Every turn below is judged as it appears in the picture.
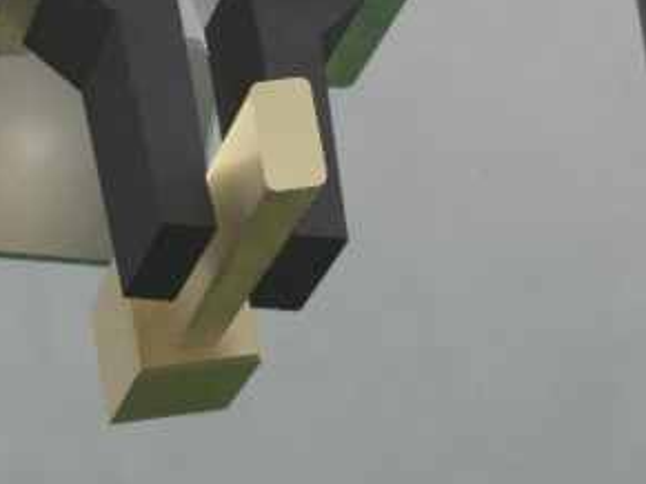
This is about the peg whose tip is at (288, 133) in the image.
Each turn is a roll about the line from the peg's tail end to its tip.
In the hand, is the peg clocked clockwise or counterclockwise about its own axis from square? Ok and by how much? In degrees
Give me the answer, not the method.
8.5° counterclockwise
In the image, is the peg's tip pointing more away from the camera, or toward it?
toward
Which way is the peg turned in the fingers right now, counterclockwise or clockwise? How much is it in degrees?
8.5° counterclockwise
